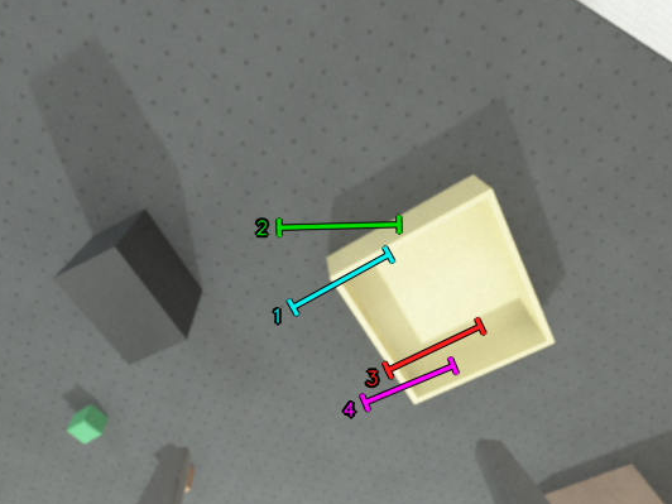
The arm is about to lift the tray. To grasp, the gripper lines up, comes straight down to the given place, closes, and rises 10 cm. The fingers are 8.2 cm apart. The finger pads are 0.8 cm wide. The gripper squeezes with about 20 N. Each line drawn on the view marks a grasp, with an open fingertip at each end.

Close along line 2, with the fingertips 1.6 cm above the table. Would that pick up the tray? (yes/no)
no
